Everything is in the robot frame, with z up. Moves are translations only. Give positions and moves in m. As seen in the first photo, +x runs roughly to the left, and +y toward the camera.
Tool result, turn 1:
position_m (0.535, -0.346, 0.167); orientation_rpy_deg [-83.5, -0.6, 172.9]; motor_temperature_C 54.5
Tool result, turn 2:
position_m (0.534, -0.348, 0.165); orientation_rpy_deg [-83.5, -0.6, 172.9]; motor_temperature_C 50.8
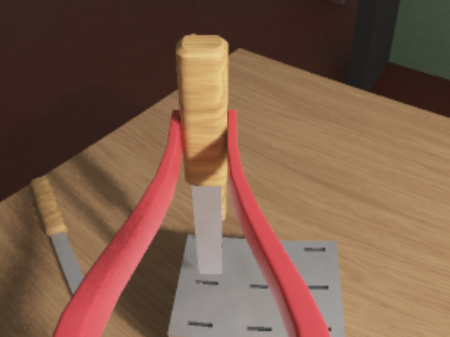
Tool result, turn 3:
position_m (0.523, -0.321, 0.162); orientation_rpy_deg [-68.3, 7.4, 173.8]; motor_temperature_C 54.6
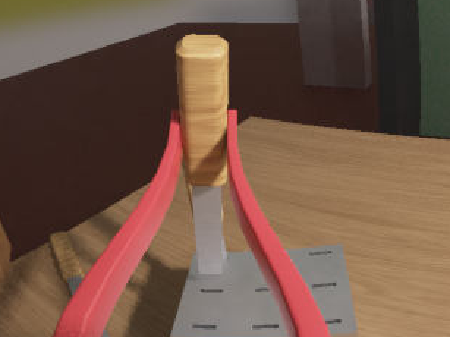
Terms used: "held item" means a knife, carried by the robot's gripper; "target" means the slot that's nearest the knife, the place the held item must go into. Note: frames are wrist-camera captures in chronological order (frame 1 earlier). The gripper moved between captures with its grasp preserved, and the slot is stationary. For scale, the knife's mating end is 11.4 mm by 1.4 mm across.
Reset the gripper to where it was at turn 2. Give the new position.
(0.534, -0.348, 0.165)
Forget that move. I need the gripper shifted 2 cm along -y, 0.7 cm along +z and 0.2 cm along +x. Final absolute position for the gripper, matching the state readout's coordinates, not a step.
(0.525, -0.341, 0.169)
